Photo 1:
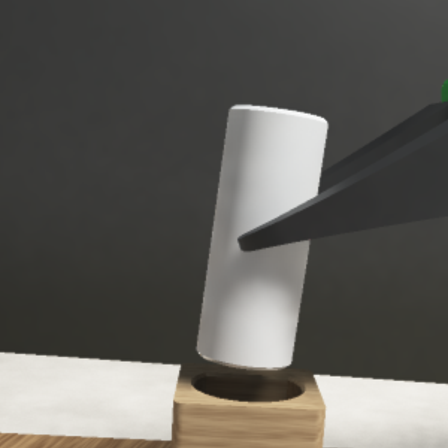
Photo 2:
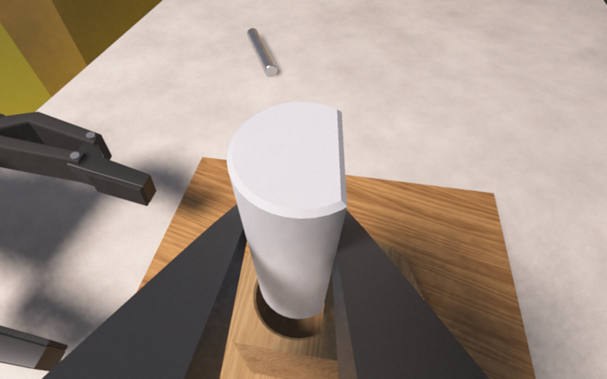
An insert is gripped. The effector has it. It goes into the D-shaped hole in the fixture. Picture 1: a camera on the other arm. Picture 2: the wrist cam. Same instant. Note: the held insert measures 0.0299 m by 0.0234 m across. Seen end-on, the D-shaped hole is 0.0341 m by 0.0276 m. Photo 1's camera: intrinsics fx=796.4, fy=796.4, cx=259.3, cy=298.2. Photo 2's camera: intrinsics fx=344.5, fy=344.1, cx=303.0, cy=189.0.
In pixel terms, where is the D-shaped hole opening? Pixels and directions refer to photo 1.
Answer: [248, 384]
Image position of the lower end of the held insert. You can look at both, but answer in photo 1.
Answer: [243, 358]
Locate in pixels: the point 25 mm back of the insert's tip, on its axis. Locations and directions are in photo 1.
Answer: [255, 279]
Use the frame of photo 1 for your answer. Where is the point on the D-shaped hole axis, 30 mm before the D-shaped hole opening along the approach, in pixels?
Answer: [254, 290]
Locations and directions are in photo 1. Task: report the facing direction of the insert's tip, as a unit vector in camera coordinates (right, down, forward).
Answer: [-0.14, 0.98, 0.14]
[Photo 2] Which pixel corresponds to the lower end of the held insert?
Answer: [299, 278]
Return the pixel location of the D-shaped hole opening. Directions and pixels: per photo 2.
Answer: [298, 292]
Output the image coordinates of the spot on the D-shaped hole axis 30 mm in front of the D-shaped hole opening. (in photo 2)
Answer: [297, 256]
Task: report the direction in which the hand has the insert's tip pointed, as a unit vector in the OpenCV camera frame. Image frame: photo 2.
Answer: [-0.02, 0.56, 0.83]
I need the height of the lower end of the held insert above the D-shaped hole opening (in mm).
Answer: 8
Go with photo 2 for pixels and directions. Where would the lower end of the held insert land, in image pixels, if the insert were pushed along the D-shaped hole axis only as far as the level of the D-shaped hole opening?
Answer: [299, 287]
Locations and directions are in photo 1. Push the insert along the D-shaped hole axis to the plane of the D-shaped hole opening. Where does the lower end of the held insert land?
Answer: [241, 384]
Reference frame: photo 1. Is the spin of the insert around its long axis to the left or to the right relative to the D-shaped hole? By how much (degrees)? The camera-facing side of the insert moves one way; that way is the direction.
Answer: 8 deg right
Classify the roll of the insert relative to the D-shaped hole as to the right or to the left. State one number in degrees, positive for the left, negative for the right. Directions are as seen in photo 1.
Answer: -8
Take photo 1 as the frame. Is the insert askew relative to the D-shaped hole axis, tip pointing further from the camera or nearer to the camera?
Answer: Nearer
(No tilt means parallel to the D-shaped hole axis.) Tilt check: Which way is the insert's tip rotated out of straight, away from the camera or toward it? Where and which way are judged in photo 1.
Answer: The tip is rotated 2° toward the camera.
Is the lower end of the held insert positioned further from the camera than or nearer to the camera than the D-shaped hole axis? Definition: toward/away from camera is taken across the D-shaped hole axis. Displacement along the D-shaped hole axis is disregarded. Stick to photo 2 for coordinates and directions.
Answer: Further
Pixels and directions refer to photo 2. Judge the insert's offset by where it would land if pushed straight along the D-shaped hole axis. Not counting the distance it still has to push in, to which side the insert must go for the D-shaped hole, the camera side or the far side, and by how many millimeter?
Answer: To the camera side, 2 mm.
